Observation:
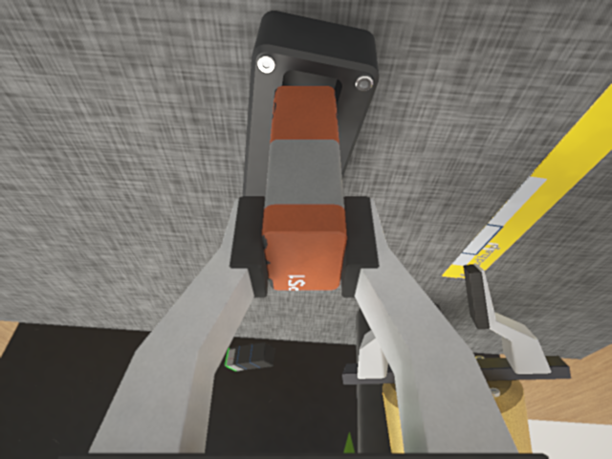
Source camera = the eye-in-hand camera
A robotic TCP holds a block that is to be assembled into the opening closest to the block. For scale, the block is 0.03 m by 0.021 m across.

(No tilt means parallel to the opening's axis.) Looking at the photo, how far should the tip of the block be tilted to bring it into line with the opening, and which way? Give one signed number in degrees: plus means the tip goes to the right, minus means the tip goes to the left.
3°
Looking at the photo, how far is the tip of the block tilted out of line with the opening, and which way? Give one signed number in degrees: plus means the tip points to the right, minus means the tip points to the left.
-3°
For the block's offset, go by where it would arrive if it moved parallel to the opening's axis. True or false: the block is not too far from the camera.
True
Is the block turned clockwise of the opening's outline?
No.
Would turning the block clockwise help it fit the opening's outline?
Yes.
